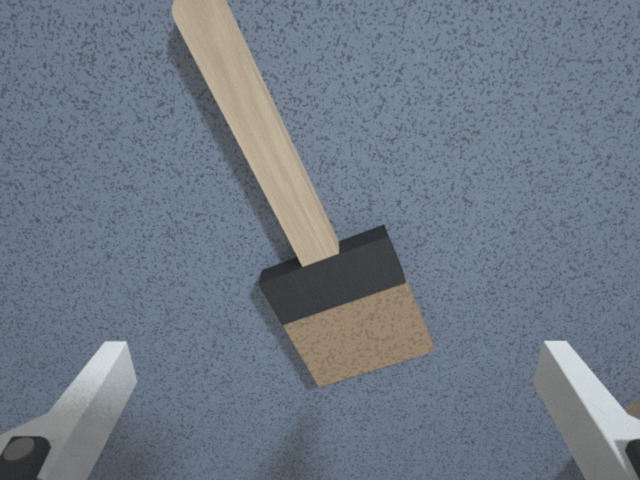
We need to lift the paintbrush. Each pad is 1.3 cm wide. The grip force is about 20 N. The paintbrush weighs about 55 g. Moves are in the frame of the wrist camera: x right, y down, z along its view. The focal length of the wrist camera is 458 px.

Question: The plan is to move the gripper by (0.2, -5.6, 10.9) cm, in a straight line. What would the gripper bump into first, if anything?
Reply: The table

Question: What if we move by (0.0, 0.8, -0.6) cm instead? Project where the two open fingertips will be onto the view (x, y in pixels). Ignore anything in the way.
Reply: (121, 402) and (550, 403)

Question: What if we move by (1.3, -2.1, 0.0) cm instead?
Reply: (185, 277) and (592, 275)

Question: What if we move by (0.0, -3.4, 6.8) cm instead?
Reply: (203, 230) and (454, 228)

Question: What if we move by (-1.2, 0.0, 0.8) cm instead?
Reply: (100, 354) and (478, 354)

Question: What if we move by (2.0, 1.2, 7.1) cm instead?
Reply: (255, 344) and (503, 344)

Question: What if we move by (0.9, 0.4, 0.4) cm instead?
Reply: (176, 372) and (566, 372)

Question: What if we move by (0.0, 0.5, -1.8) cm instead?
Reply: (96, 408) and (580, 409)

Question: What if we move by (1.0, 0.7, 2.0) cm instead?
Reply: (196, 368) and (540, 368)
